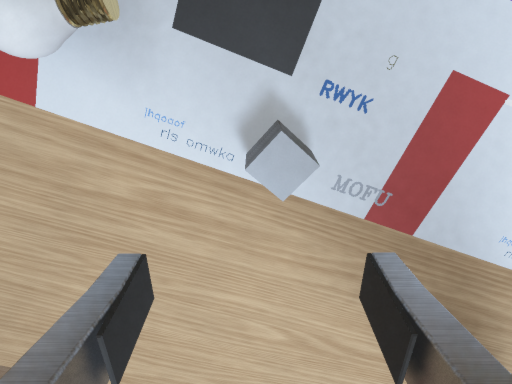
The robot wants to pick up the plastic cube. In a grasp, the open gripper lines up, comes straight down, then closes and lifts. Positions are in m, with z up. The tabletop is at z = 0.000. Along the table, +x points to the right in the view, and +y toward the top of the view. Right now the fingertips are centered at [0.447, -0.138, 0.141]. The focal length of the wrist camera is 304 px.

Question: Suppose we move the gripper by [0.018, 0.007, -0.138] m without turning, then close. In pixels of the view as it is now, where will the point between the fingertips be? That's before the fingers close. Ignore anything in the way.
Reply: [278, 155]

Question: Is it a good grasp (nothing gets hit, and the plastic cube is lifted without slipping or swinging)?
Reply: Yes.
